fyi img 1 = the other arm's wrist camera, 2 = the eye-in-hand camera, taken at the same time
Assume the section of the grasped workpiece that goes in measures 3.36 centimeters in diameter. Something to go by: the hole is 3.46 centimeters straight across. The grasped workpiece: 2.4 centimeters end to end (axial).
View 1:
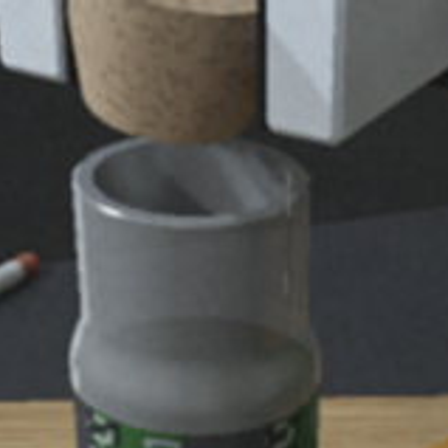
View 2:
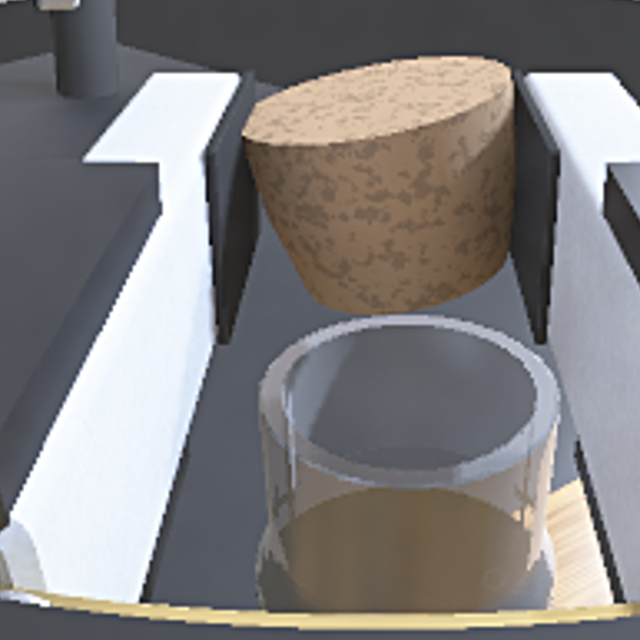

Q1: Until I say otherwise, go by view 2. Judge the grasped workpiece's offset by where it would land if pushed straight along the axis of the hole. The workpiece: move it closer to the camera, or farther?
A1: Closer
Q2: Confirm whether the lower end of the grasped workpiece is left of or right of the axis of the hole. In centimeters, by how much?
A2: left, 0.05 cm
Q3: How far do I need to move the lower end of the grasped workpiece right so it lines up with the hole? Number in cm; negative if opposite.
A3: 0.05
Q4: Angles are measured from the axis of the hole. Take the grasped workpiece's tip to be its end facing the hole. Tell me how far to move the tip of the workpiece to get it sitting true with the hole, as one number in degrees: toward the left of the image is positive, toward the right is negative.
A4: 11°
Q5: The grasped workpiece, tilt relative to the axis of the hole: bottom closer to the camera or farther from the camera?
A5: closer
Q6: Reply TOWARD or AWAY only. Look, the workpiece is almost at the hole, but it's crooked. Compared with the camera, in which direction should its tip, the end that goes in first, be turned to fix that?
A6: AWAY
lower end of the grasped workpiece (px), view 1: [167, 101]
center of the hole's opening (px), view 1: [192, 176]
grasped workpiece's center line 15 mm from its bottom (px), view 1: [177, 14]
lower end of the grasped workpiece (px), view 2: [407, 263]
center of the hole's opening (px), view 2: [409, 389]
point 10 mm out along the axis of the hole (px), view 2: [410, 327]
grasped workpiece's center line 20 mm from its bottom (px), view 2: [379, 125]
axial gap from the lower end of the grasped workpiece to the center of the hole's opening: 1.56 cm
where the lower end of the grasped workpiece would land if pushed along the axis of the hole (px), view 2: [405, 358]
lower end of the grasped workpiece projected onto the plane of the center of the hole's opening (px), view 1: [170, 191]
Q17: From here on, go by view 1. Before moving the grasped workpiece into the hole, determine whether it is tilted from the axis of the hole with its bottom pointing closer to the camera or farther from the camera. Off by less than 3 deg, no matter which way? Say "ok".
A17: farther
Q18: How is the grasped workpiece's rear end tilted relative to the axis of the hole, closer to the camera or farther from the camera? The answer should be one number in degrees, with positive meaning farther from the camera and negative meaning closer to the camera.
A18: -8
